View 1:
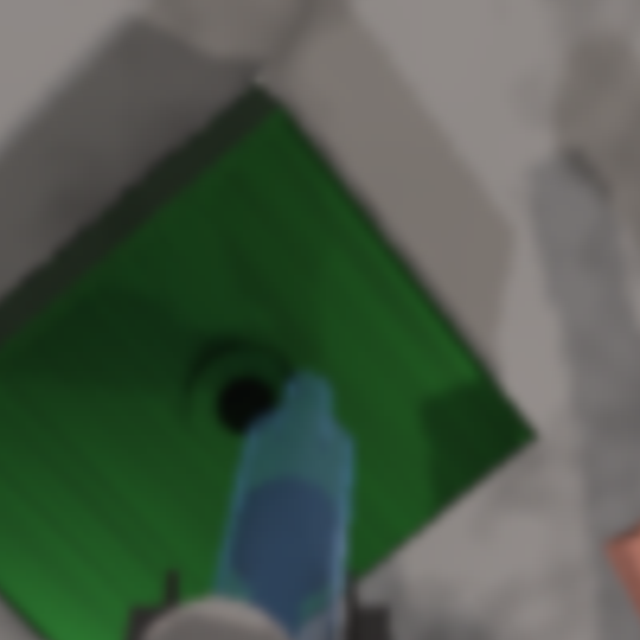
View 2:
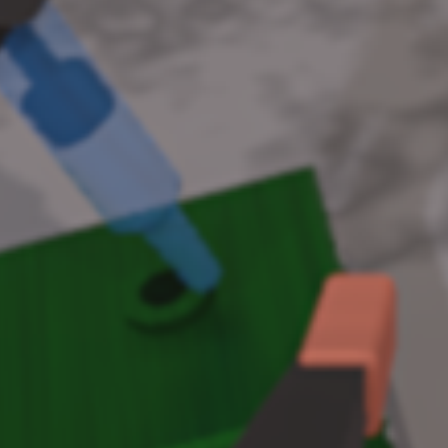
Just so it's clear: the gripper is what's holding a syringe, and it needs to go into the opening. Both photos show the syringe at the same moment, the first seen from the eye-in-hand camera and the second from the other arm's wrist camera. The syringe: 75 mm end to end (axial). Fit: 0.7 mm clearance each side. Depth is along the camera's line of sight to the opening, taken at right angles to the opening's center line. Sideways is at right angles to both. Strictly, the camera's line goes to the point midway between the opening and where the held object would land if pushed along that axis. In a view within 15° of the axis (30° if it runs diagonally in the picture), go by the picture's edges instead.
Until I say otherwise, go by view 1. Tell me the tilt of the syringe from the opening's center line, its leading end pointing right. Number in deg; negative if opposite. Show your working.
Leading end at (308, 393)
30 mm back along its center line: (287, 528)
If it were straight, that would be at (371, 492)
The difference has a component of 91.2 px left
At about 10.88 px/mm, that's 91.2 / 10.88 = 8.4 mm
Its back end leans asin(8.4 / 30) = 16° that way, so its leading end points right
=> 16
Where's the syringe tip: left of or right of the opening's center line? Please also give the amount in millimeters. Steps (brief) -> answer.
Leading end at (308, 393), opening at (246, 406)
Gap along the axis ≈ 2.1 mm
Pushed straight in, it lands at (304, 387)
Its miss has a component of 59.6 px right
Scale that way ≈ 9.18 px/mm
Offset = 59.6 / 9.18 = 6.5 mm
=> right, 6.5 mm
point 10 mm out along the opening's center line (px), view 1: (262, 436)
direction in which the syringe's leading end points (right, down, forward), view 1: [0.06, -0.51, 0.86]
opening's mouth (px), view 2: (163, 288)
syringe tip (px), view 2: (206, 277)
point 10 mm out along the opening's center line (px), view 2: (142, 233)
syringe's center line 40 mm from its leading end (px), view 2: (31, 54)
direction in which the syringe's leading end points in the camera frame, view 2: [0.40, 0.70, 0.59]
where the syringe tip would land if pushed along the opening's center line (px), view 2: (210, 288)
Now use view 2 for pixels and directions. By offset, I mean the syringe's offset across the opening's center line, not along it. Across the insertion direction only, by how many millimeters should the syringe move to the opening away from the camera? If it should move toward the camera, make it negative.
+3.5 mm
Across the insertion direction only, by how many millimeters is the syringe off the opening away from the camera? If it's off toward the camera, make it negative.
-3.5 mm
